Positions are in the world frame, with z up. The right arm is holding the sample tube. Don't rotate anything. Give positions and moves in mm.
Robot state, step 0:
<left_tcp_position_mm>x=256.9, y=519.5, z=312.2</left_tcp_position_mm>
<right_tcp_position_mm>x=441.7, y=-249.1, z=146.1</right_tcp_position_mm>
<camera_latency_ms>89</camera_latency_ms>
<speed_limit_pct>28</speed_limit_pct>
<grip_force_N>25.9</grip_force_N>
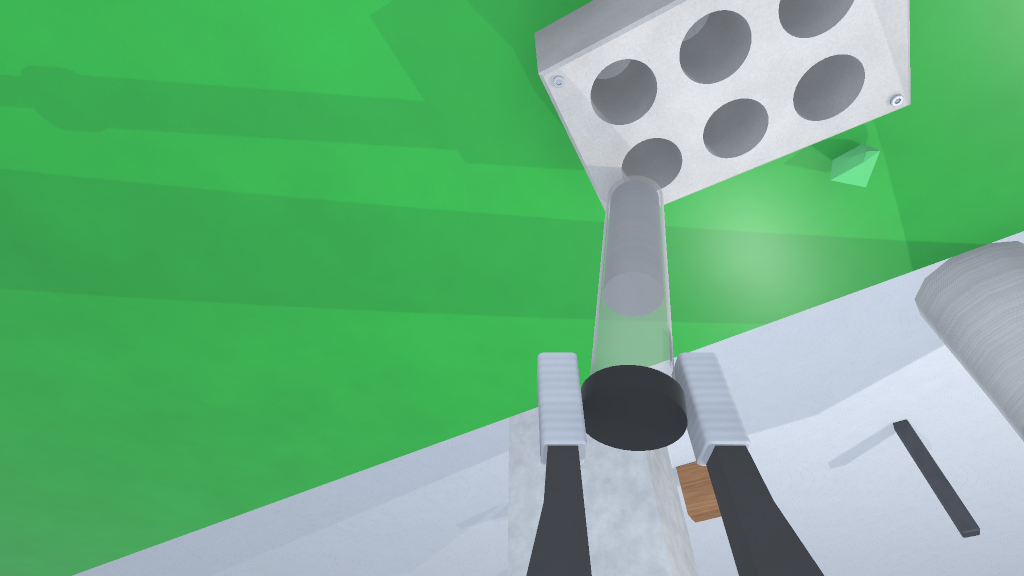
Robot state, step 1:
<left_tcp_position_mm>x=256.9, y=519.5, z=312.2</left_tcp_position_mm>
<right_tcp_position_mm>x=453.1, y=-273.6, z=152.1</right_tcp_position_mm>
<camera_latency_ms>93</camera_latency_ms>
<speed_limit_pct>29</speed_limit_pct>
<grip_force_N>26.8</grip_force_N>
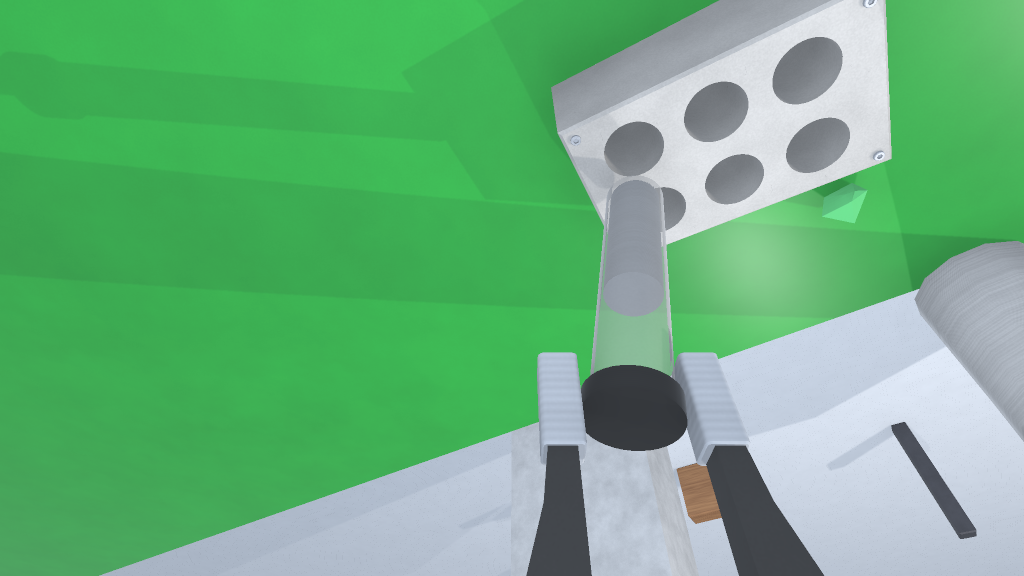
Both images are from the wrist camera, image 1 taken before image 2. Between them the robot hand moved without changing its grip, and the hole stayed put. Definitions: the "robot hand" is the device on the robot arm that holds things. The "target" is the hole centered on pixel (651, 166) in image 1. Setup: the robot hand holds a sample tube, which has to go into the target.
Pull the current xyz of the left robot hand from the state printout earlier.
x=256.9, y=519.5, z=312.2
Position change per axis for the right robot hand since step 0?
x=11.4, y=-24.5, z=6.0
